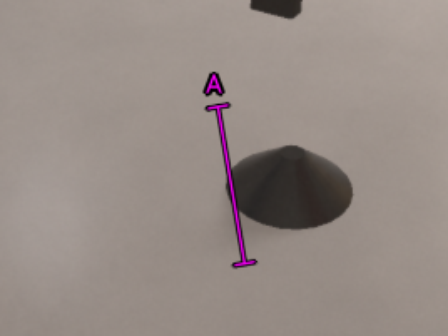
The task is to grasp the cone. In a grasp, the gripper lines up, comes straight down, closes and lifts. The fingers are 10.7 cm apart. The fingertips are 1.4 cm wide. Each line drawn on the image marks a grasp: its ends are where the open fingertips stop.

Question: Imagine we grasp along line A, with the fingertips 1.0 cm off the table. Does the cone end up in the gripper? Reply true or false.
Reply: false
